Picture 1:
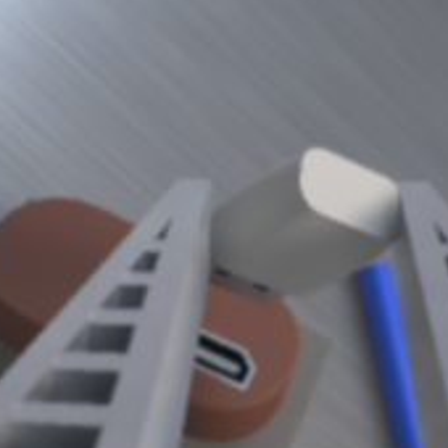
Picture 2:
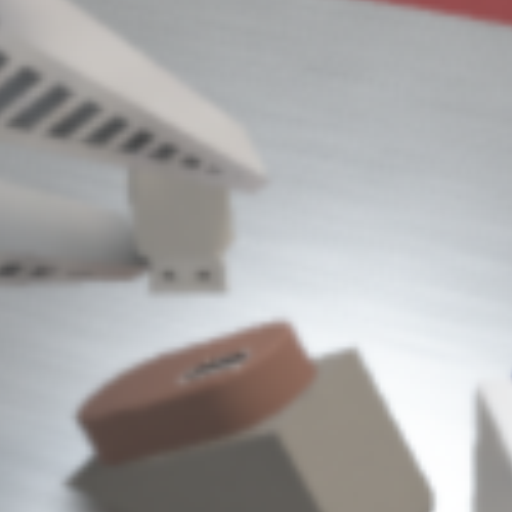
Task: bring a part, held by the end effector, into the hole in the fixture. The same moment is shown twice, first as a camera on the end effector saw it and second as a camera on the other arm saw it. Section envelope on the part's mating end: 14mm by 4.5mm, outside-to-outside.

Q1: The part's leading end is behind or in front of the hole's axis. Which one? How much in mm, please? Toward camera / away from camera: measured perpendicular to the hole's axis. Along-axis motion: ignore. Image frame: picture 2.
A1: 3 mm behind
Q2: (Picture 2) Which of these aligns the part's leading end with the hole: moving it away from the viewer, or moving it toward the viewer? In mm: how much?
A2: 3 mm toward
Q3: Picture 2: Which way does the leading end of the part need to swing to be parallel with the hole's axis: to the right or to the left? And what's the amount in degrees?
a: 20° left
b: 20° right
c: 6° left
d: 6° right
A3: b
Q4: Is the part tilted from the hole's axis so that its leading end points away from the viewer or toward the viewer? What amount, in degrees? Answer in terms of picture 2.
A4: 19° away
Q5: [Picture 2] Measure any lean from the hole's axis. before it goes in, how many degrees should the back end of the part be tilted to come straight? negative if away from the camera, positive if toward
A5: -19°
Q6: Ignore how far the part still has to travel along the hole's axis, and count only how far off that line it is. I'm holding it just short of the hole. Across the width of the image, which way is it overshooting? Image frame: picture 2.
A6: To the right.
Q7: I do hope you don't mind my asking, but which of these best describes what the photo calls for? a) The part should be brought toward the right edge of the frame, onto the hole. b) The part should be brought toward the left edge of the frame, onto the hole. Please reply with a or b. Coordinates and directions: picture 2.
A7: b
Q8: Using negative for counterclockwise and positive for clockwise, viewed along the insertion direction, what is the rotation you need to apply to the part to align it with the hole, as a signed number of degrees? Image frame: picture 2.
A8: +22°
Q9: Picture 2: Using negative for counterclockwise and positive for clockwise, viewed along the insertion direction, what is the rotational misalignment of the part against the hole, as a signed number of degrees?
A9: -22°
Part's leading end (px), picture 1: (226, 275)
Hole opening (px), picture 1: (203, 350)
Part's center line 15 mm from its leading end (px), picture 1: (289, 236)
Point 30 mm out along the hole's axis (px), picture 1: (232, 222)
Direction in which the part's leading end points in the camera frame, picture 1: [-0.59, 0.47, 0.66]
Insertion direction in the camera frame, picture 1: [-0.19, 0.72, 0.67]
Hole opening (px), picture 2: (217, 365)
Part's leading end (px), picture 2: (190, 289)
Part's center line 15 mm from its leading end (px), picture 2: (181, 215)
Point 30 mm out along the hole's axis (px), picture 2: (135, 220)
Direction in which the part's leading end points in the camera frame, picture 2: [0.10, 0.90, 0.43]
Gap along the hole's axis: 14 mm
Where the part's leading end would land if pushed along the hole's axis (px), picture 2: (227, 354)
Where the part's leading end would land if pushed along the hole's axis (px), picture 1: (213, 330)
